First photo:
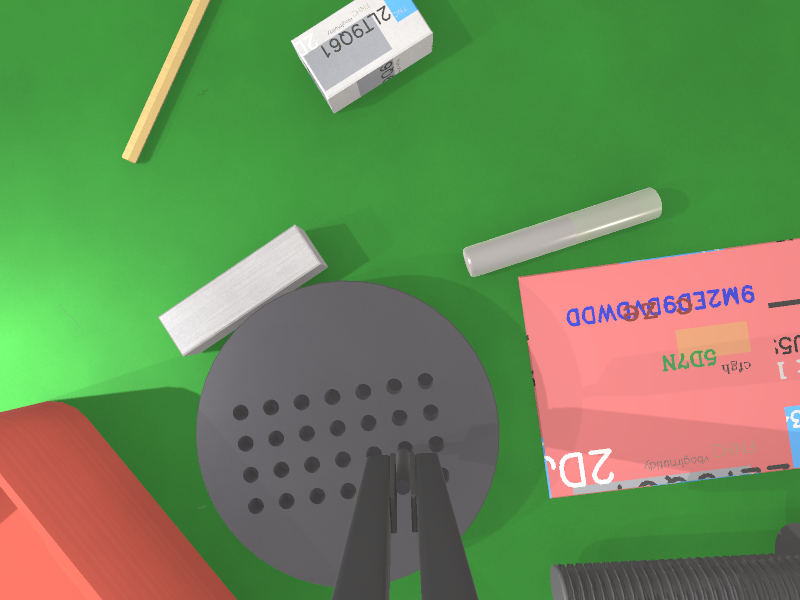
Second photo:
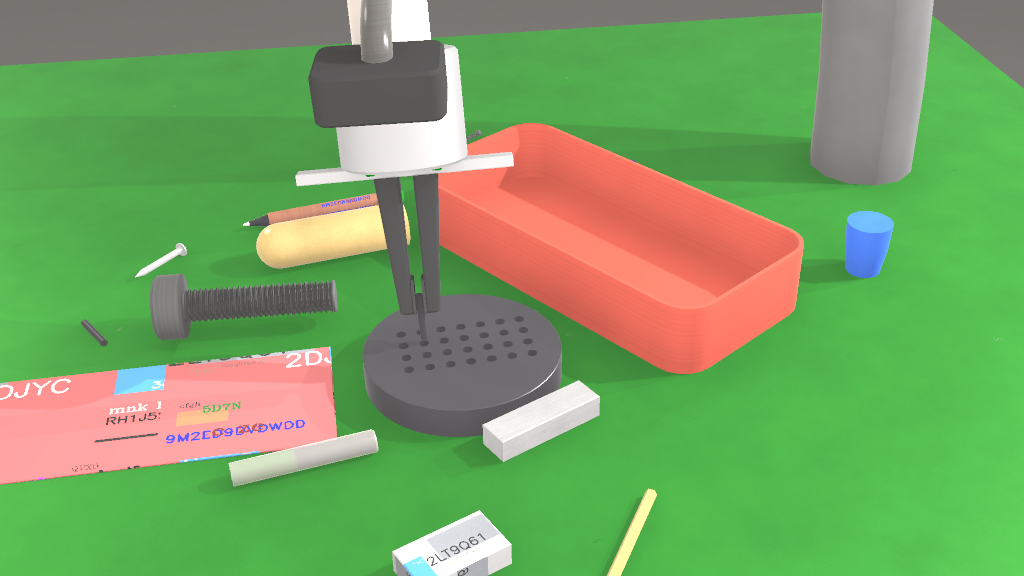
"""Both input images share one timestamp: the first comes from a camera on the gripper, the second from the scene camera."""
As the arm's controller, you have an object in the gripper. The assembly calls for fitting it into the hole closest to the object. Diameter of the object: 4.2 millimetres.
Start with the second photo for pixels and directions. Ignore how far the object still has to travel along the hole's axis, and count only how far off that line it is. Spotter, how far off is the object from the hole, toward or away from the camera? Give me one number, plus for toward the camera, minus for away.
-0.8 mm

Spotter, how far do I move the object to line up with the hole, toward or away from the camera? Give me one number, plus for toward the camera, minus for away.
+0.8 mm

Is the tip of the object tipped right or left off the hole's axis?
Right
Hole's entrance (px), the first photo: [405, 449]
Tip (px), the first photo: [403, 454]
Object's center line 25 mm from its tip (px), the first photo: [403, 482]
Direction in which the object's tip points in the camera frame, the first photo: [-0.01, 0.00, 1.00]
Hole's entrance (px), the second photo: [423, 343]
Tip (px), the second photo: [424, 337]
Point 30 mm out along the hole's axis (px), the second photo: [420, 298]
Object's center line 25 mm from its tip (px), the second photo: [419, 299]
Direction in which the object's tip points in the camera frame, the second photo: [0.07, 0.85, 0.53]
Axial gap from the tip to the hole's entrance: 3.1 mm
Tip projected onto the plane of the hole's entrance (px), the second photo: [424, 342]
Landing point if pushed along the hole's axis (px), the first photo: [403, 451]

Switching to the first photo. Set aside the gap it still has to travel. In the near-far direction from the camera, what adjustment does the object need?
Move it nearer the camera.

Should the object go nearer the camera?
Yes
